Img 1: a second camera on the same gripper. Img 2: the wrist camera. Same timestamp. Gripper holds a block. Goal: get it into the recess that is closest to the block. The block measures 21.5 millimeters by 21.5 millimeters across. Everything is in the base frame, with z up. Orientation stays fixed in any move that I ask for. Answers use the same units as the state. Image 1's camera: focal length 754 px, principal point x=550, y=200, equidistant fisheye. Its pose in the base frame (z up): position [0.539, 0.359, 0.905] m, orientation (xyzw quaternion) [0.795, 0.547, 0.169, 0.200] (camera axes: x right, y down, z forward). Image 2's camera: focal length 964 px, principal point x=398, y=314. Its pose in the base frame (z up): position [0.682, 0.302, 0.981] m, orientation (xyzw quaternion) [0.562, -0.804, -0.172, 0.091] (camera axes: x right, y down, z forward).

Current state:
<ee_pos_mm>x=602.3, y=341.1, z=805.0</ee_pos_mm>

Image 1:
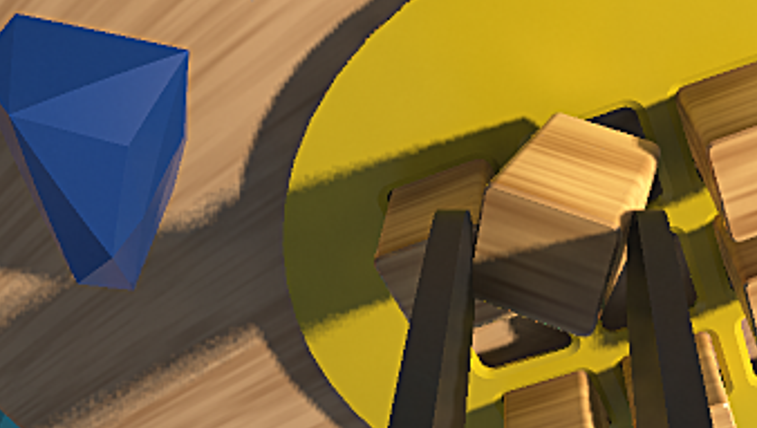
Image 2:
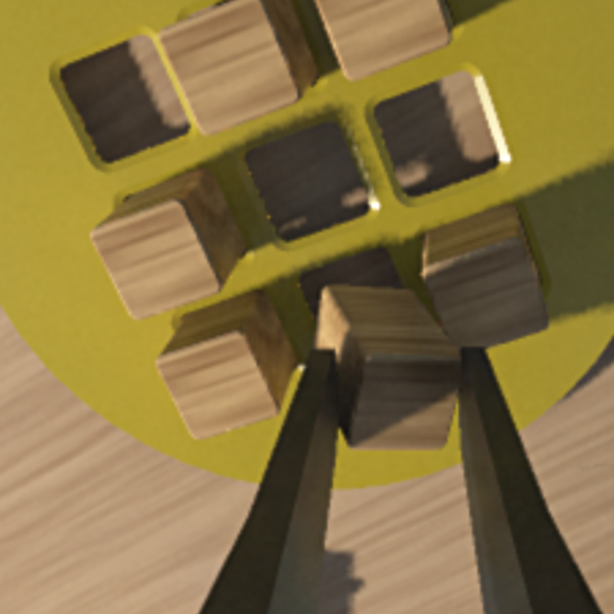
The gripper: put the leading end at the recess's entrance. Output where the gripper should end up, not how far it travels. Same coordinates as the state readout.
x=605.6, y=341.4, z=797.7
